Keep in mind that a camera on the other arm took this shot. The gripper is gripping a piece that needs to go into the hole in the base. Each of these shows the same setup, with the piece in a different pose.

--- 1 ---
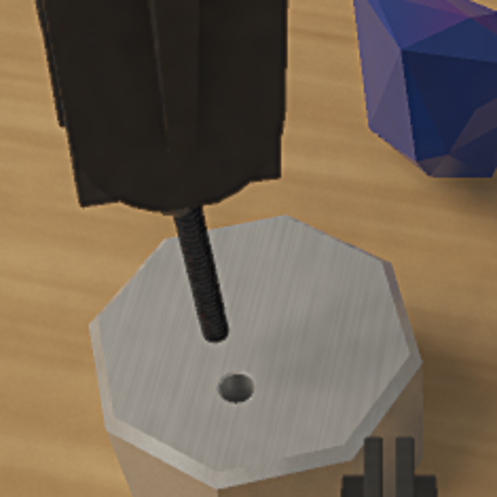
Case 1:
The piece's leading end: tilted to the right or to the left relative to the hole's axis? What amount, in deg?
0 degrees
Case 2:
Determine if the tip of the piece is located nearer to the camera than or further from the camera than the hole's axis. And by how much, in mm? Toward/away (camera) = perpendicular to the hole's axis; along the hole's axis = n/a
3 mm further
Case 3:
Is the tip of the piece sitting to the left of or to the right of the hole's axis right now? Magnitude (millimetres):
1 mm left
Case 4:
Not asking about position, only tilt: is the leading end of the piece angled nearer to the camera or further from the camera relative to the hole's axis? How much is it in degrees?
0 degrees
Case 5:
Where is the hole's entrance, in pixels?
(236, 386)
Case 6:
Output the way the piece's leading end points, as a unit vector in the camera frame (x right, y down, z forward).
[0.02, 0.47, 0.88]

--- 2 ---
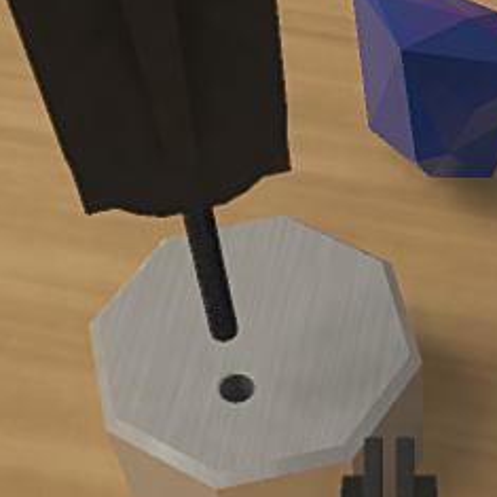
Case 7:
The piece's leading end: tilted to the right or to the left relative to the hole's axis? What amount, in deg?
0 degrees
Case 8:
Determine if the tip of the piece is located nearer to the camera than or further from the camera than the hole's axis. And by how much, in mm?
0 mm
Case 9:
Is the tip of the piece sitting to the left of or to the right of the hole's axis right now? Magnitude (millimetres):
0 mm
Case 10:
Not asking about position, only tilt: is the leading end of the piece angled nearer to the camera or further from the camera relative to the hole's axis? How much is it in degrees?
0 degrees
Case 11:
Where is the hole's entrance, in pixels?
(236, 386)
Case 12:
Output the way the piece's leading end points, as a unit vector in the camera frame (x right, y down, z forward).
[0.02, 0.47, 0.88]

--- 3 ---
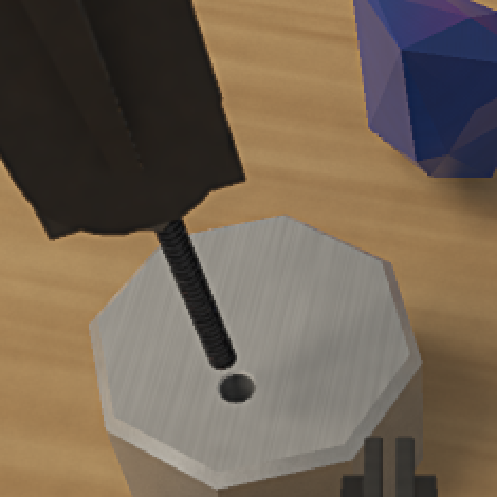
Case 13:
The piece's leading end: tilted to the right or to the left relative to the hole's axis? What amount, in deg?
6 degrees right
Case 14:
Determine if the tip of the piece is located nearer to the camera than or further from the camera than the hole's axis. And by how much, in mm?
2 mm nearer
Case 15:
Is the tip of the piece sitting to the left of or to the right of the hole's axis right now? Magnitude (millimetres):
1 mm left
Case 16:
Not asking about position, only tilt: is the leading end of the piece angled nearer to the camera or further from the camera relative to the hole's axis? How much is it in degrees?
6 degrees nearer
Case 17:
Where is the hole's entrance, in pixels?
(236, 386)
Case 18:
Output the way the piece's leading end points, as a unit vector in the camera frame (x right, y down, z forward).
[0.16, 0.53, 0.84]

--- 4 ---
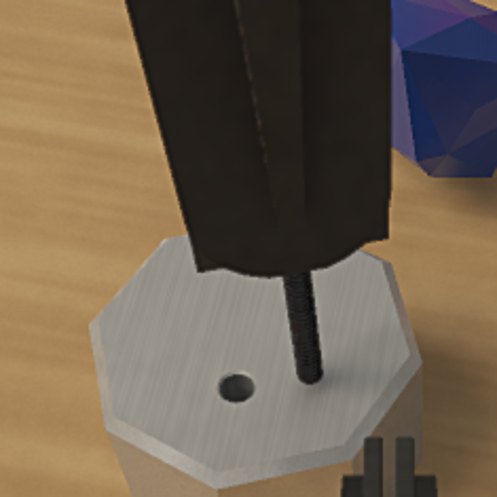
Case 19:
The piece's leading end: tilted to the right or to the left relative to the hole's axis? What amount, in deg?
0 degrees
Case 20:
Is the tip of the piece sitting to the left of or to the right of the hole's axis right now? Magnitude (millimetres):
11 mm right
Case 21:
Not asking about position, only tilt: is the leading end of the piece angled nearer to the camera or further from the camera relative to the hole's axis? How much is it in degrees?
0 degrees
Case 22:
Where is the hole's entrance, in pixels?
(236, 386)
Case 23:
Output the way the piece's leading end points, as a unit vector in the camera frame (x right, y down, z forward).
[0.02, 0.47, 0.88]

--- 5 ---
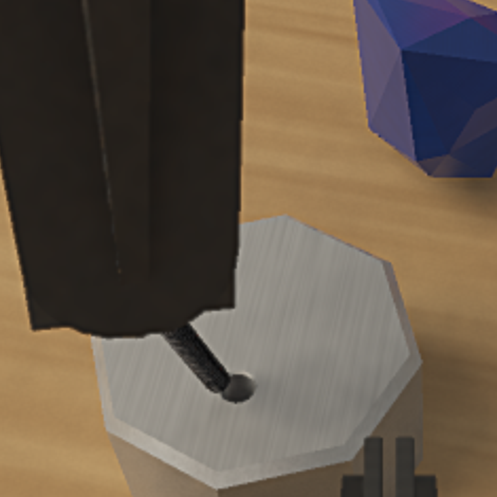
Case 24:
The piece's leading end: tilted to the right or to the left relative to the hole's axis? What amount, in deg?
11 degrees right
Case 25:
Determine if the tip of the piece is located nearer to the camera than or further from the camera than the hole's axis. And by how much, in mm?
1 mm nearer
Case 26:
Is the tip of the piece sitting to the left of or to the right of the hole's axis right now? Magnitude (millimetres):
2 mm left
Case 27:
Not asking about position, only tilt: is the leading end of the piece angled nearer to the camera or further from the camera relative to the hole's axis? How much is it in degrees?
12 degrees further
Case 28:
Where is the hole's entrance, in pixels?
(236, 386)
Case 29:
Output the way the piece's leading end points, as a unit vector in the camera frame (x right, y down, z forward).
[0.17, 0.24, 0.96]

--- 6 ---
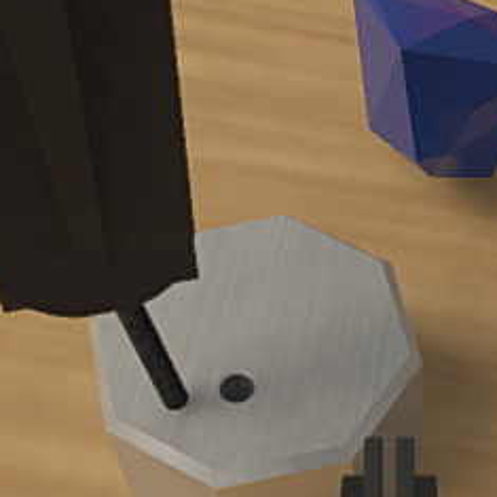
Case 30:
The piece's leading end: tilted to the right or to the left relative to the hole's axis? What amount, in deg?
6 degrees right
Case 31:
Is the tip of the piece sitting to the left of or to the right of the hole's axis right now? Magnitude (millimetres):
9 mm left
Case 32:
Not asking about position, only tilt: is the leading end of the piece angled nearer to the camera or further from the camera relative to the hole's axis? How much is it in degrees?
0 degrees
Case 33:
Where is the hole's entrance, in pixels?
(236, 386)
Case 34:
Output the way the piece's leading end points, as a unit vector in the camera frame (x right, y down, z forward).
[0.12, 0.44, 0.89]

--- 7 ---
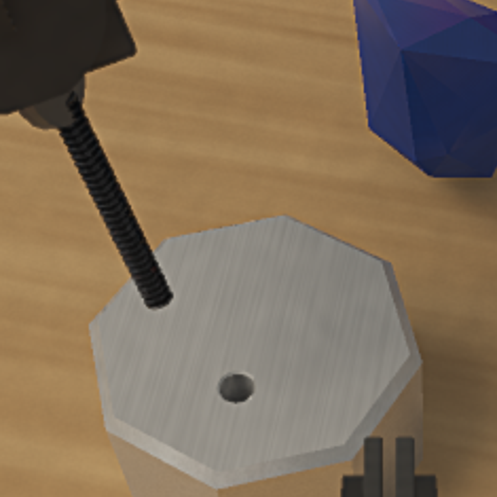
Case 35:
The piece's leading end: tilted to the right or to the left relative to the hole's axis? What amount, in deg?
9 degrees right
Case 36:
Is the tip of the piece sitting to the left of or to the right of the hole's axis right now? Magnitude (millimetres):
7 mm left
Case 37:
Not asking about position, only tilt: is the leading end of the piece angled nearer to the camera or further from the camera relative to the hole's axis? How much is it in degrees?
15 degrees nearer
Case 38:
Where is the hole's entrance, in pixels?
(236, 386)
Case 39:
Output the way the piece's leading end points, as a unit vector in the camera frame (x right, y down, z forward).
[0.25, 0.63, 0.74]

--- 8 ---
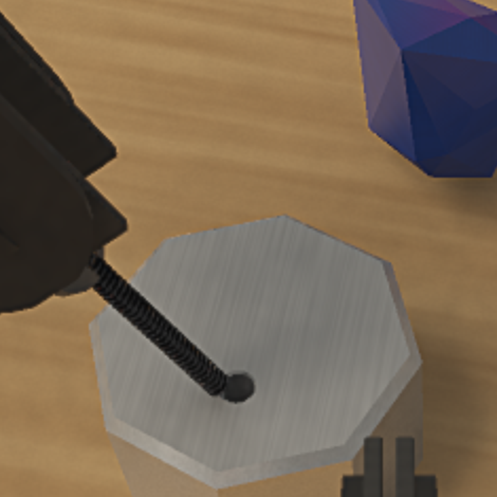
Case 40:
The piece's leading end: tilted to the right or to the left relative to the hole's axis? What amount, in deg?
26 degrees right
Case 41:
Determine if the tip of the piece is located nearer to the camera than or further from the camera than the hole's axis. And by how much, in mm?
0 mm
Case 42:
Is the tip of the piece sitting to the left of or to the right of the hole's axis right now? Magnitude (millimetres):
2 mm left
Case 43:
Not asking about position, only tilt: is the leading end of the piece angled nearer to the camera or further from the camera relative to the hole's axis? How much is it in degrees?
10 degrees nearer
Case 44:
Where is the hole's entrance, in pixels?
(236, 386)
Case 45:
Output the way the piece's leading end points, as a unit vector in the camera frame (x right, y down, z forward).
[0.48, 0.44, 0.75]
